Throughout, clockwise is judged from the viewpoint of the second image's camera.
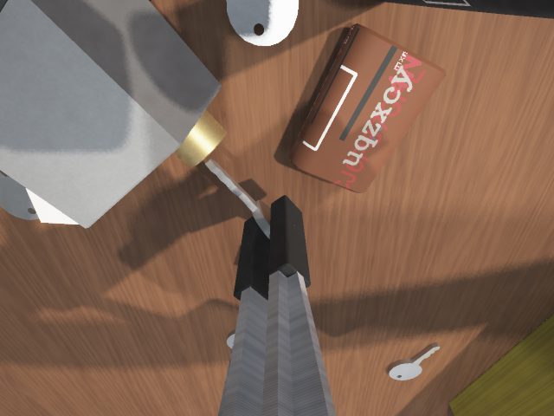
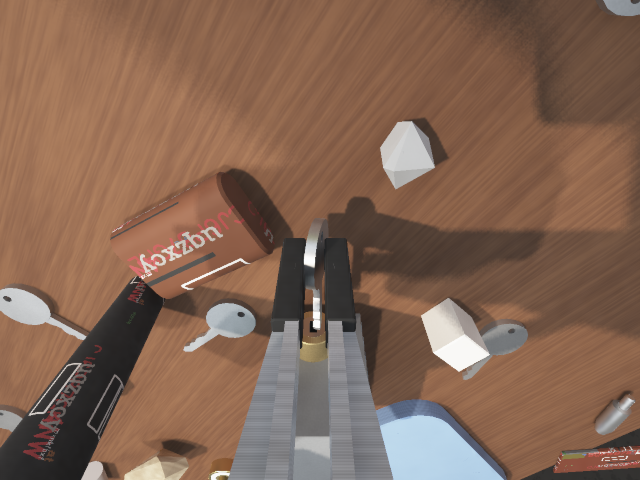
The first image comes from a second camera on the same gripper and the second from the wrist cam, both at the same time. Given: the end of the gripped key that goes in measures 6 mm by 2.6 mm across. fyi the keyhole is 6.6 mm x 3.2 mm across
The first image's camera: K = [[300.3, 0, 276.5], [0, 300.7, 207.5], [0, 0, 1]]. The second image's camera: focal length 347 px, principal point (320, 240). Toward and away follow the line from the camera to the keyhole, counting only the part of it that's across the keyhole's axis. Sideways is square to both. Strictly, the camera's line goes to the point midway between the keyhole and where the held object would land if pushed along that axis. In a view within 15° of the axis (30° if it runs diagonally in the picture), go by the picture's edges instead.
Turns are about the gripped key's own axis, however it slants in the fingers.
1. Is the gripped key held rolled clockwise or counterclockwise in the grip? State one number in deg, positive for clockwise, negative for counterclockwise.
12
